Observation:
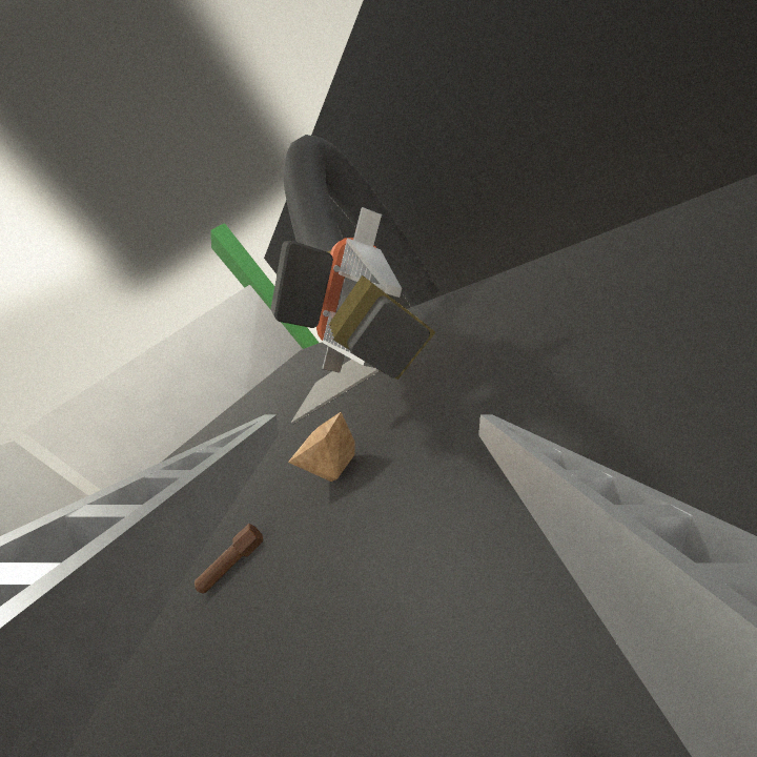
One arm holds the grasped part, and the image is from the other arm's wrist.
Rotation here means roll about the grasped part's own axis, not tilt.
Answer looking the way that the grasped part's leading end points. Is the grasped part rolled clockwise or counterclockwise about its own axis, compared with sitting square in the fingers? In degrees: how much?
Counterclockwise, 19°
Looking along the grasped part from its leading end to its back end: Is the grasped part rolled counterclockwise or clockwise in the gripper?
Clockwise
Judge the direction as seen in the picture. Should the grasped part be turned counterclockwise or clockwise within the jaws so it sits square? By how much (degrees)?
Counterclockwise, 19°
